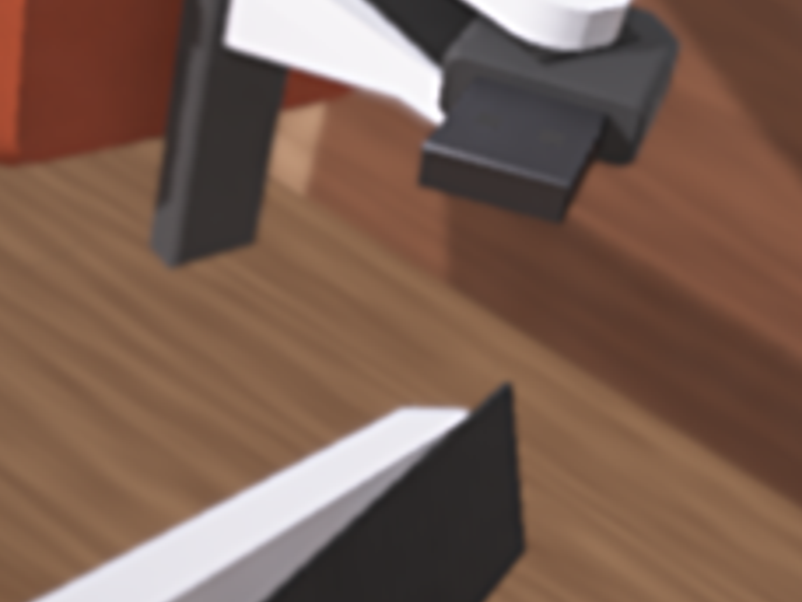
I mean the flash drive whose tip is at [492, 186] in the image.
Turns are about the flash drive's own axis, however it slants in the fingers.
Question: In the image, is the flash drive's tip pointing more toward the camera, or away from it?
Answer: Toward
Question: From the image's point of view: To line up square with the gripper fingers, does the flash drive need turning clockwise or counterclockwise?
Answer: Clockwise
